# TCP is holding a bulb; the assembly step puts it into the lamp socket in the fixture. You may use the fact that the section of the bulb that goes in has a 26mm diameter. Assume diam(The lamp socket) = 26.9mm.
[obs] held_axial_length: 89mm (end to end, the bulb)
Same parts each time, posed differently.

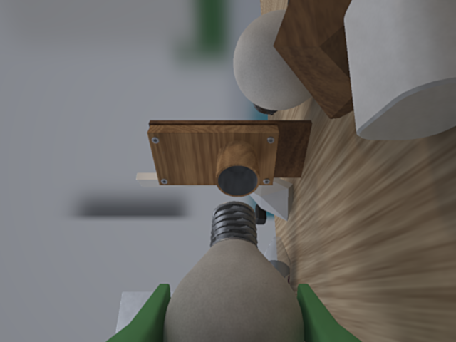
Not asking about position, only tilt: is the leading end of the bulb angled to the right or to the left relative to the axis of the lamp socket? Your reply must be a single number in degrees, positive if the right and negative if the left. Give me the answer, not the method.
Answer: 0

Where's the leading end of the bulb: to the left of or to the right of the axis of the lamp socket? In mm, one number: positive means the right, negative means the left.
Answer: -3

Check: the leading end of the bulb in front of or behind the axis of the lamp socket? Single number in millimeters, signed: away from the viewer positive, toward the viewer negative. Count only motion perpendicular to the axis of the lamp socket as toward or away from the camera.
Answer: 1

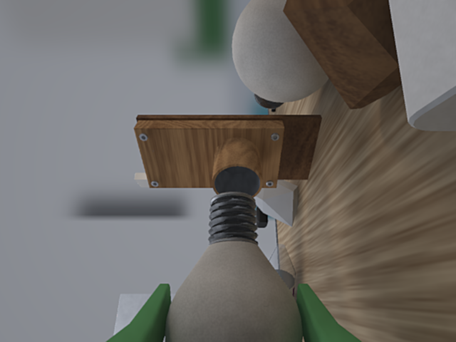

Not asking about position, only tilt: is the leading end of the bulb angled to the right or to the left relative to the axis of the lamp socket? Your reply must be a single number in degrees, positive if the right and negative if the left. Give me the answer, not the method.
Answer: 0

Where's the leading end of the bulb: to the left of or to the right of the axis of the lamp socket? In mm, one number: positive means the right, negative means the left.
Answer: -3

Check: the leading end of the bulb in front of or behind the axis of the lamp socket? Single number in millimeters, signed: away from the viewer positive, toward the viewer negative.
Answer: 1

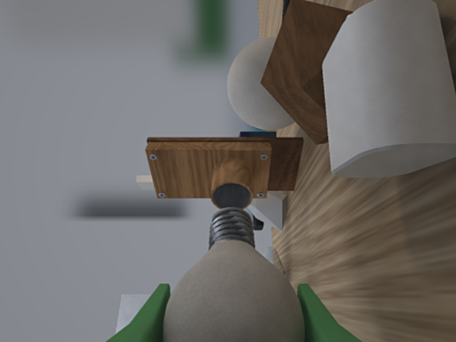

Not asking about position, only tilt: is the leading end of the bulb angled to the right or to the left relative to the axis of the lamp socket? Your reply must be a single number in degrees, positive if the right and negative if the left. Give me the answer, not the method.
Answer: -1

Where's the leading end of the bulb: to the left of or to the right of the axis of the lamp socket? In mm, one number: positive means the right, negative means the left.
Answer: 0

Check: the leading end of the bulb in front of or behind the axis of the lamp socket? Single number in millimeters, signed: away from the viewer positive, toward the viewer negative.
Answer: -6

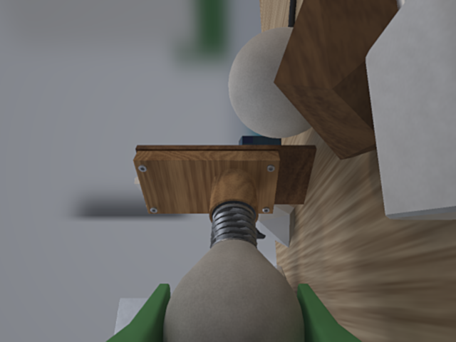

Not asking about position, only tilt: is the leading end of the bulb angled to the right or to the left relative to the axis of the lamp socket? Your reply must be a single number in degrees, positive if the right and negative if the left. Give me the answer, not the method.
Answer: 0

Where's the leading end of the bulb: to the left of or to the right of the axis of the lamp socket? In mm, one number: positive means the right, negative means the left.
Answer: 0

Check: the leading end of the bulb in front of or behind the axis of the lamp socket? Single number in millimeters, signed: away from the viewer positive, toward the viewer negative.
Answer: 0

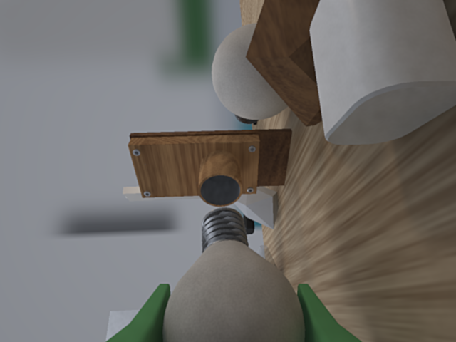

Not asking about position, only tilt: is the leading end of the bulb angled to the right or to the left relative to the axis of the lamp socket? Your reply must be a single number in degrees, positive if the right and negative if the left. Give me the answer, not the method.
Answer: -3

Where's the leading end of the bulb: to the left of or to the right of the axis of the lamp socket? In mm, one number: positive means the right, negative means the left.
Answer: 1

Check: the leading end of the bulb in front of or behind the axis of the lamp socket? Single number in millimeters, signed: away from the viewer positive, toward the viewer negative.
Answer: 3

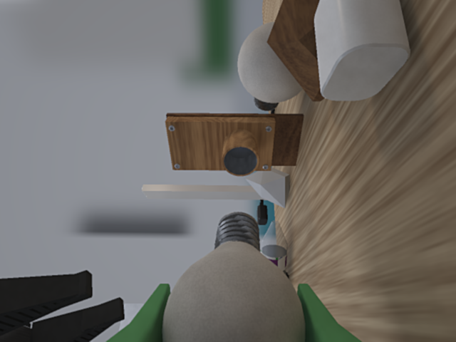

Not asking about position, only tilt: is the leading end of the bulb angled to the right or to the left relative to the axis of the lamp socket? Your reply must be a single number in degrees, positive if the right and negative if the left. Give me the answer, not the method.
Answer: 2

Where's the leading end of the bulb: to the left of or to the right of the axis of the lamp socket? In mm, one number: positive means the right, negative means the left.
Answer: -2

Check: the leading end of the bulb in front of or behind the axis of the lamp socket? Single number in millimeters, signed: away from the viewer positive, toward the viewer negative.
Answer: 7

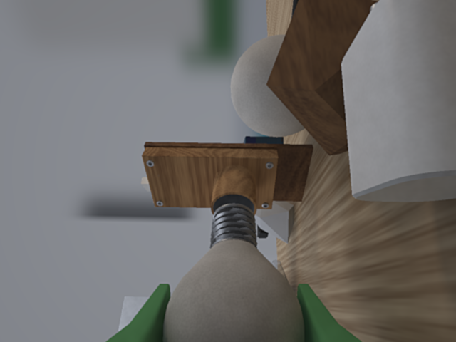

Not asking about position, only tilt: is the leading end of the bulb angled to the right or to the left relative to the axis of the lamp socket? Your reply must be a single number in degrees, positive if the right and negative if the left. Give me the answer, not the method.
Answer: -2

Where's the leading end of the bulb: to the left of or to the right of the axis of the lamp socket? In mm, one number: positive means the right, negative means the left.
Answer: 0

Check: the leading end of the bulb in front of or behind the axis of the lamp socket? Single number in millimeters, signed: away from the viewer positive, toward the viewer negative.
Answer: -5

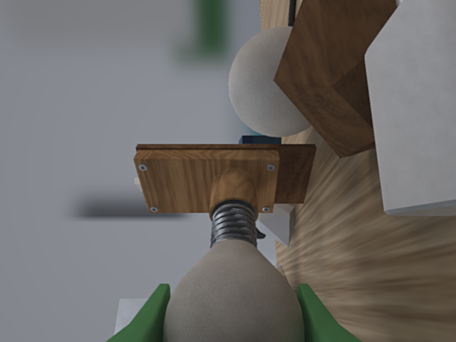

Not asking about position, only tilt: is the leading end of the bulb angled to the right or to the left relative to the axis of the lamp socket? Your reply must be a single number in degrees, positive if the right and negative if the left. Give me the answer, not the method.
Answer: 0

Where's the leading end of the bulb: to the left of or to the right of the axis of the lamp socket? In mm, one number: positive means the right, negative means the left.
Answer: 0

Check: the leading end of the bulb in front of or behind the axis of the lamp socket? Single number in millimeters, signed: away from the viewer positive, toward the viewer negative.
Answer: 0
